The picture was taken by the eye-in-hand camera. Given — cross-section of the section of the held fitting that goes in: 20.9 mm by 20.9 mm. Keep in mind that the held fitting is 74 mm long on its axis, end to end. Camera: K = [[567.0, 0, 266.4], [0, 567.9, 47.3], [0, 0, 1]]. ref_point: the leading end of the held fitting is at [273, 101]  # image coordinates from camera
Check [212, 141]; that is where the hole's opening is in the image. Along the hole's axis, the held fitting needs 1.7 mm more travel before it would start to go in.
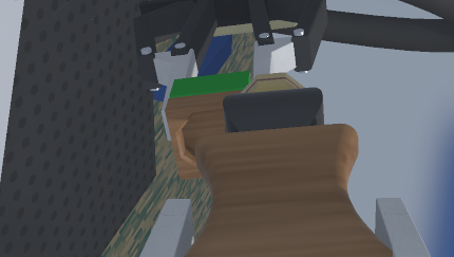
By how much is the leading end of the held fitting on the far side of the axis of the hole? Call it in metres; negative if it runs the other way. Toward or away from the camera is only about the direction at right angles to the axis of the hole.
-0.0168

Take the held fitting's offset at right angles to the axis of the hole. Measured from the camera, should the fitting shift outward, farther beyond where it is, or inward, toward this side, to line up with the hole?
Outward

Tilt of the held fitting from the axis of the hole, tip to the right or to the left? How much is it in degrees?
0 degrees

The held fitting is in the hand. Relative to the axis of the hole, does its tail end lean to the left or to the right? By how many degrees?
0 degrees
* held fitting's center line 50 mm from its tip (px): [279, 201]
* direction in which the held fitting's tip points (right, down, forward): [-0.02, -0.38, 0.93]
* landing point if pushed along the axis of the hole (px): [273, 99]
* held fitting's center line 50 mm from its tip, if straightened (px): [278, 204]
